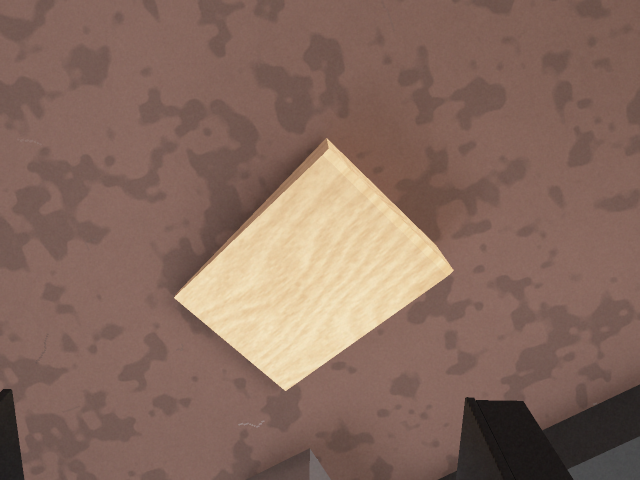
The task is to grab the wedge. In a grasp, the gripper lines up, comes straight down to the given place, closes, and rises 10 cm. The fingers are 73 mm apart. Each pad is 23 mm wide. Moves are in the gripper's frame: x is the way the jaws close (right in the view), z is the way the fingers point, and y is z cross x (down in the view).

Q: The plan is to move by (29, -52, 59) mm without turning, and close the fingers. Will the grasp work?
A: No.

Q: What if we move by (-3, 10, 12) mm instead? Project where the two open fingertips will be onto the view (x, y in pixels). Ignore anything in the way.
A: (41, 454) and (421, 460)

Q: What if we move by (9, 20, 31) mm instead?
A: (136, 439) and (454, 444)
